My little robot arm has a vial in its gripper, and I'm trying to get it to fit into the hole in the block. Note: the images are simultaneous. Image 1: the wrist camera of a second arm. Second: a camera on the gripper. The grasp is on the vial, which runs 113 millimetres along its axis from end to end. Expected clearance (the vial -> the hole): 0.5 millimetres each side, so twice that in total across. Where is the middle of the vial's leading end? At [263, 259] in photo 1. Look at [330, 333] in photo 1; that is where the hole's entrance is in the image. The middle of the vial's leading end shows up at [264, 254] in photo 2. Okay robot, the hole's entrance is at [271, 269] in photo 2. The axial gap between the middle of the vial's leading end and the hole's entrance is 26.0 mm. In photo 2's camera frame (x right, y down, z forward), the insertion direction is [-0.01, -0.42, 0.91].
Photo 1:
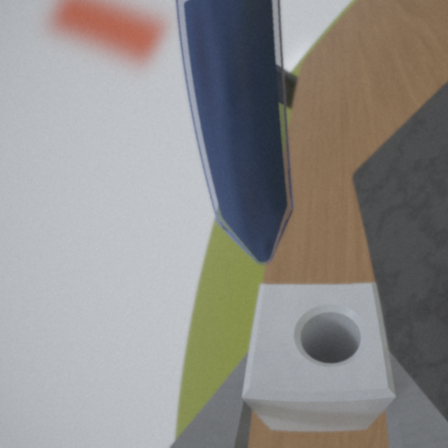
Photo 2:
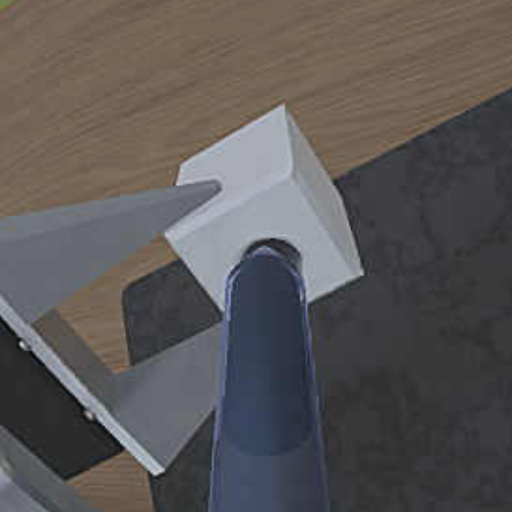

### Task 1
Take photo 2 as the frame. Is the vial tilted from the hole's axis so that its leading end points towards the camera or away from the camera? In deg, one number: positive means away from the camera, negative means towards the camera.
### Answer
0
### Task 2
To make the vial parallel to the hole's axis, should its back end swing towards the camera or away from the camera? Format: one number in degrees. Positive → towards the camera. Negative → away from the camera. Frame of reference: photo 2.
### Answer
0
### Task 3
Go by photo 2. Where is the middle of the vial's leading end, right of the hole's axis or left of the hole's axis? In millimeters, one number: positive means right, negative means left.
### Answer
-1.7
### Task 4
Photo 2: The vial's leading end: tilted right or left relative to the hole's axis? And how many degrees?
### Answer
1° right
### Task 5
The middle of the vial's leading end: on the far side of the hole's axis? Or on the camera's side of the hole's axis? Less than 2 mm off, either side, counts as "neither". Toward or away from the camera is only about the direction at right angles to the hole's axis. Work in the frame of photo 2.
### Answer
camera's side
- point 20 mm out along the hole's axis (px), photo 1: [333, 296]
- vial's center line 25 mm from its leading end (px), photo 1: [248, 177]
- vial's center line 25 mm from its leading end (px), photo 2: [265, 309]
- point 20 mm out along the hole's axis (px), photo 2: [273, 306]
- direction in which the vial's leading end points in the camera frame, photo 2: [0.00, -0.42, 0.91]
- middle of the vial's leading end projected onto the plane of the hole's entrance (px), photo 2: [262, 210]
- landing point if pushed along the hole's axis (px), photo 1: [275, 312]
